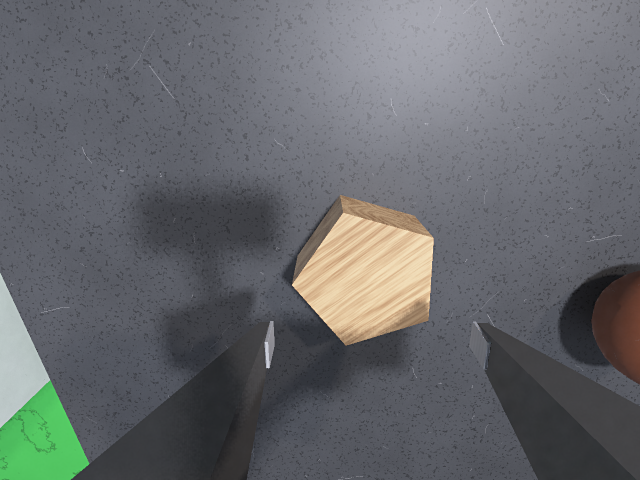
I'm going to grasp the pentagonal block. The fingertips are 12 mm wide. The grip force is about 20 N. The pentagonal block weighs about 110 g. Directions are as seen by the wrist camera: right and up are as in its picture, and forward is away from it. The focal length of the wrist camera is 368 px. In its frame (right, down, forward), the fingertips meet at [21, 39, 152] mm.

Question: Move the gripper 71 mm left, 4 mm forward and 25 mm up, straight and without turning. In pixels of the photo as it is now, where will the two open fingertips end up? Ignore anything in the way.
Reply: [109, 272] and [299, 272]

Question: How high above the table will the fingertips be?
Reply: 82 mm

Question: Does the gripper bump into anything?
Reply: No.

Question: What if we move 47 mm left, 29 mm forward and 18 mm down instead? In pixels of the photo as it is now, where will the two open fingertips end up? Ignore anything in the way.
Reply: [186, 354] and [350, 354]

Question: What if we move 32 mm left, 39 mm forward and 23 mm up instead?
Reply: [221, 270] and [376, 270]

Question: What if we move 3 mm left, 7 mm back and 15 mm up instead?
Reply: [263, 298] and [469, 299]

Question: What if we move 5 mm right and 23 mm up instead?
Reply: [285, 277] and [481, 277]
